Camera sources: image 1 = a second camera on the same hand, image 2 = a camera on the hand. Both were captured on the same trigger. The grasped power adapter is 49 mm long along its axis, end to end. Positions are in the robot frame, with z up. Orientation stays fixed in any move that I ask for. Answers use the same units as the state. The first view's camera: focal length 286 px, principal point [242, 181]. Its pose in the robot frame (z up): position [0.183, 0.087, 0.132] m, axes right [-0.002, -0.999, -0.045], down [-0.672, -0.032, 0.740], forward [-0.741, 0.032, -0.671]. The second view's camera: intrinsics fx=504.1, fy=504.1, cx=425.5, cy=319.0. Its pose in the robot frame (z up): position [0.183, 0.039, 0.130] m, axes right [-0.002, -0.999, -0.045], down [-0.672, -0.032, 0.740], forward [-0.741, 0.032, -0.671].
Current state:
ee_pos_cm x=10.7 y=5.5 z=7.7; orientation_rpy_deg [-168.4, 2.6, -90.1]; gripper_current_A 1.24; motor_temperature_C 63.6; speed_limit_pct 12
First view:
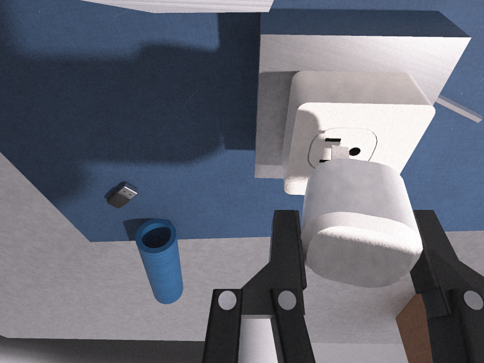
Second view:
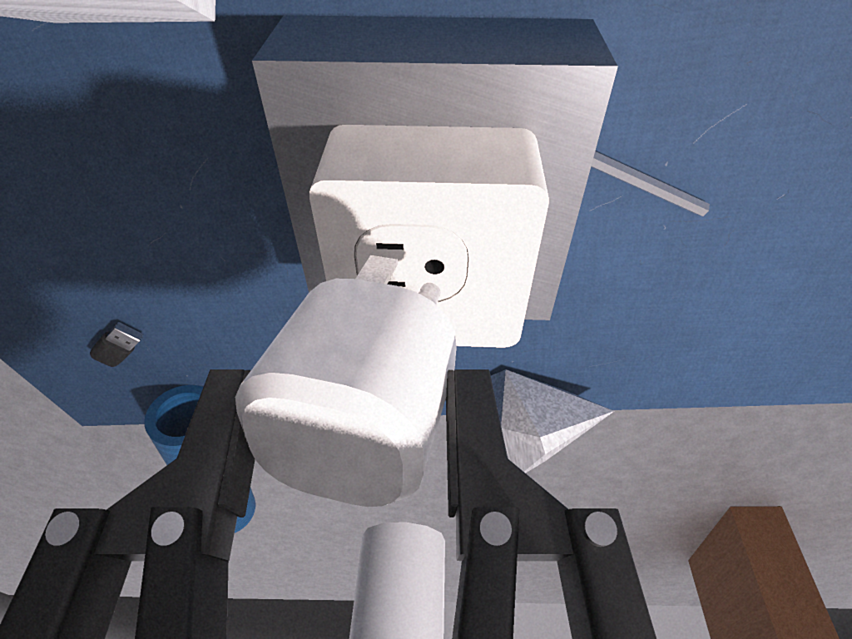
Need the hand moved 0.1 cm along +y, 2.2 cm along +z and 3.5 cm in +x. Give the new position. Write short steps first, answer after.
Now at x=10.7 y=5.5 z=7.7
Move by x=3.5 y=0.1 z=2.2
x: 10.7 + 3.5 = 14.2
y: 5.5 + 0.1 = 5.6
z: 7.7 + 2.2 = 9.9
Answer: x=14.2 y=5.6 z=9.9
